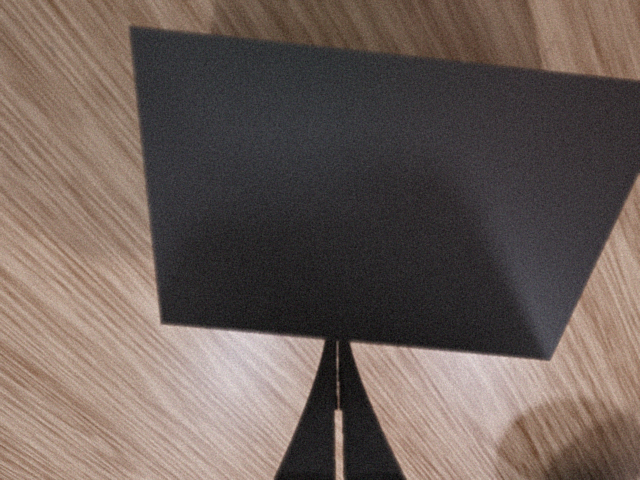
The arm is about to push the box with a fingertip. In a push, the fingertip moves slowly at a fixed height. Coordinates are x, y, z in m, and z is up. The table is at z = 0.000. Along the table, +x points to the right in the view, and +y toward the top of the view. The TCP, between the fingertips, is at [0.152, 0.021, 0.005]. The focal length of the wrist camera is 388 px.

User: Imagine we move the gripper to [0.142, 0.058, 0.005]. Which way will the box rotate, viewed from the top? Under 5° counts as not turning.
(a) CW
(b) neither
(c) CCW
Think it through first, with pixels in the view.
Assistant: The push goes from [337, 339] to [297, 219].
In the view, it goes mostly up.
The center of mass is at [368, 187]. Projected to the push's height, it's at [363, 168].
The push's line passes left of the center of mass.
Pushing up, left of the center of mass, turns it clockwise.
Answer: a
